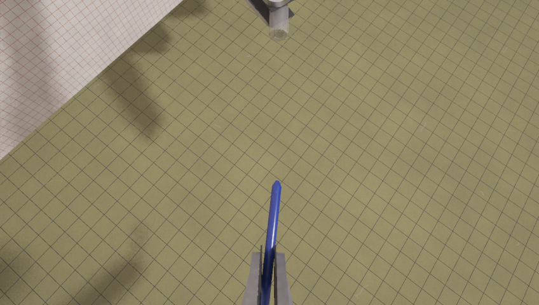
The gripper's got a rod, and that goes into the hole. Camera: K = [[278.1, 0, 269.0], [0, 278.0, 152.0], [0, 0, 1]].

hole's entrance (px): (278, 35)
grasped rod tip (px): (277, 180)
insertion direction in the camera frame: [0.02, -0.97, 0.26]
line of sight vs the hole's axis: 52°
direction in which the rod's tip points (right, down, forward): [0.11, -0.97, 0.22]
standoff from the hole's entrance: 69.2 mm
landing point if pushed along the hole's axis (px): (278, 40)

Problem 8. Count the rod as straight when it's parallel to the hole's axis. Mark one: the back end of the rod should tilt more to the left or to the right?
right

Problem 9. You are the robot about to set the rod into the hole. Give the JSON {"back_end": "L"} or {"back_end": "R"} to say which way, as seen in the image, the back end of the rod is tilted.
{"back_end": "L"}

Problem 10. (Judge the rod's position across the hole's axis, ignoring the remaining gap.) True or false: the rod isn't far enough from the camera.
False

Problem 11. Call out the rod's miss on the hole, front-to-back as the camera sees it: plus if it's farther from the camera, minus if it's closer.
+3.9 mm

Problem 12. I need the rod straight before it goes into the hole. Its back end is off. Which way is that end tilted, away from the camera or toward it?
Away from the camera.

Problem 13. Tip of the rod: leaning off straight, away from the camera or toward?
Toward
